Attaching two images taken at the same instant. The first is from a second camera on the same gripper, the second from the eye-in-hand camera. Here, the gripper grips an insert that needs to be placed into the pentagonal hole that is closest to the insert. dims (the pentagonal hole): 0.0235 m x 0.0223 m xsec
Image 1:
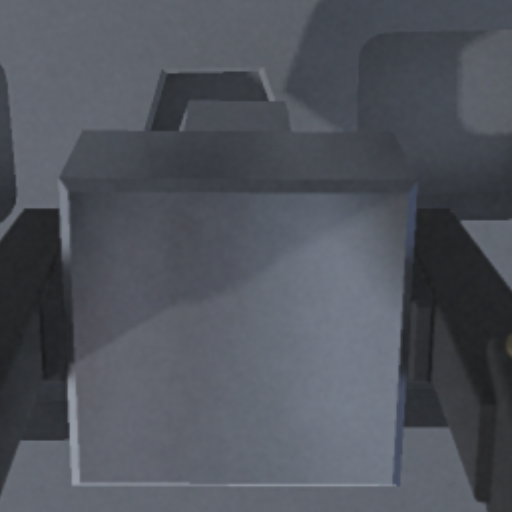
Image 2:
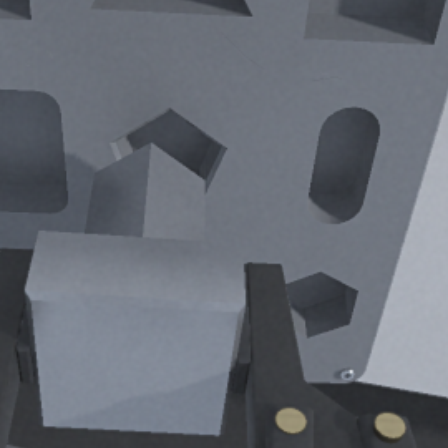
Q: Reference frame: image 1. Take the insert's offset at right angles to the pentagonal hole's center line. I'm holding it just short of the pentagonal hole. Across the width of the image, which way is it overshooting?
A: To the right.

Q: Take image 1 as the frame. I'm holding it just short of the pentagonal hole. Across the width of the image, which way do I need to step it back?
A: To the left.

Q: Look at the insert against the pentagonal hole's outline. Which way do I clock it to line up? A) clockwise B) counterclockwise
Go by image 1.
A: B
